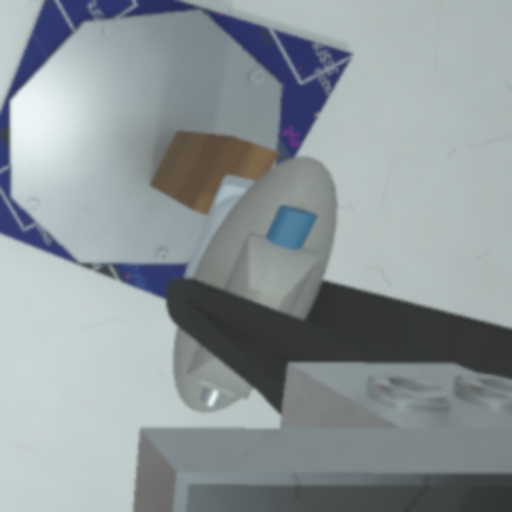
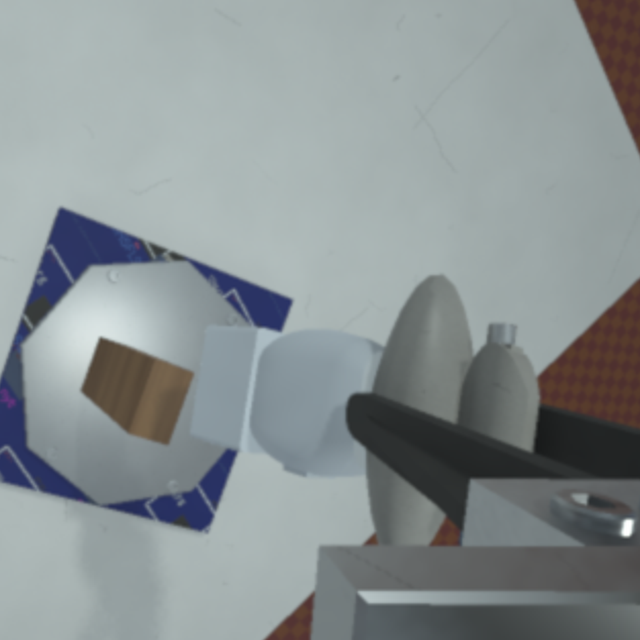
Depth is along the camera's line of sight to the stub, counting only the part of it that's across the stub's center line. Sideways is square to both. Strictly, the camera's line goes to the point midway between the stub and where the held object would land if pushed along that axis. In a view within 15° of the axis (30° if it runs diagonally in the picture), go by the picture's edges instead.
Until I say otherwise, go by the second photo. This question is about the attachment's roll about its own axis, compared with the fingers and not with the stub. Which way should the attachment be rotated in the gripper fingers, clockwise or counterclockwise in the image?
Counterclockwise
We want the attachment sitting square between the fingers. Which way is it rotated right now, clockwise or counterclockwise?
Right now it's rotated clockwise, by 11°.
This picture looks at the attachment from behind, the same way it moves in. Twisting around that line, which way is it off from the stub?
Counterclockwise.
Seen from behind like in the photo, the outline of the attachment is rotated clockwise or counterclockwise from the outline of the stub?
counterclockwise
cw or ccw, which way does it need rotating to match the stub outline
cw
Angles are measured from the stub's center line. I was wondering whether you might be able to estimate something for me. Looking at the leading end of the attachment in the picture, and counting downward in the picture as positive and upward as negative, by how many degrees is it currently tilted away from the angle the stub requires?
+11°
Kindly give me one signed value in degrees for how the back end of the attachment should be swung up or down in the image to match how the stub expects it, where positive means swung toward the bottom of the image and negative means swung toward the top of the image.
+11°
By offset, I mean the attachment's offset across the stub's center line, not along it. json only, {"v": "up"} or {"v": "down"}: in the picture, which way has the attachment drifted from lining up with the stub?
{"v": "up"}
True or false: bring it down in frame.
True
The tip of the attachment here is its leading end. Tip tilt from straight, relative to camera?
15° toward the camera.
